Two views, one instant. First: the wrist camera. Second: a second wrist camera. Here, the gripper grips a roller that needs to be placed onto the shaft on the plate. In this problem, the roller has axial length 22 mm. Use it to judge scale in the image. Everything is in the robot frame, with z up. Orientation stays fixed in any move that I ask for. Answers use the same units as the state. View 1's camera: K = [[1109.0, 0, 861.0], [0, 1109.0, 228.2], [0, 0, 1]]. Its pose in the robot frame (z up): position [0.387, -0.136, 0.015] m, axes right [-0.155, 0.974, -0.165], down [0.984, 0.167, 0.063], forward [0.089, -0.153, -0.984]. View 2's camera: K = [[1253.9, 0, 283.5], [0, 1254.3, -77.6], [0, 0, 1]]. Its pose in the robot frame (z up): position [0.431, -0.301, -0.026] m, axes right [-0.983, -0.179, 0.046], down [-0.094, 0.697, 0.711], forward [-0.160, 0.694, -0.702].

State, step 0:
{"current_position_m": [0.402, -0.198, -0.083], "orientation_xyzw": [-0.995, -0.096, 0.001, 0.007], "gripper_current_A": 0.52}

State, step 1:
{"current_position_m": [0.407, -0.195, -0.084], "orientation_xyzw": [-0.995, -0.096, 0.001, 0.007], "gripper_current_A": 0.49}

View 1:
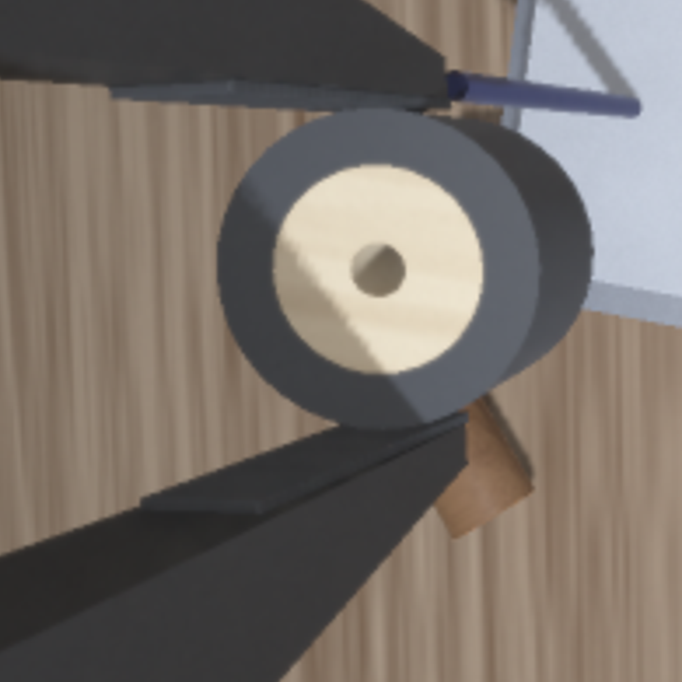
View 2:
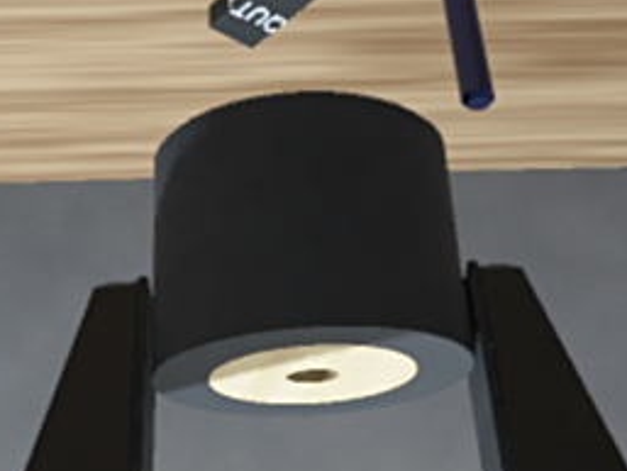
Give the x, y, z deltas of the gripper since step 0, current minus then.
[0.005, 0.003, -0.001]
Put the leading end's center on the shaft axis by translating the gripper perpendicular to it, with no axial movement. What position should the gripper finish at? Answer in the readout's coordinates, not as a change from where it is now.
[0.389, -0.201, -0.084]
